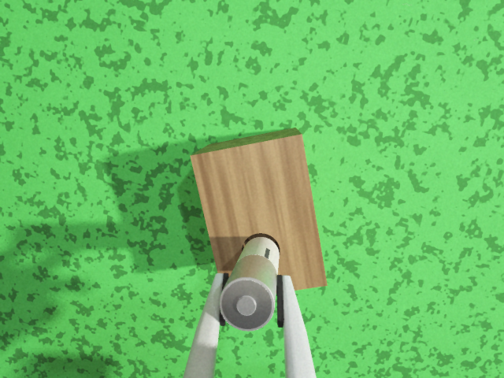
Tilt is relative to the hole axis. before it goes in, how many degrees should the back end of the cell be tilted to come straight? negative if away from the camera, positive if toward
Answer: -8°

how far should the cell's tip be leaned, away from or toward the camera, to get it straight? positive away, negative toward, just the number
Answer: -8°

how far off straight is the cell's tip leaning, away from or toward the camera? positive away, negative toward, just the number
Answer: +8°

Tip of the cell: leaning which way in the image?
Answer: Right
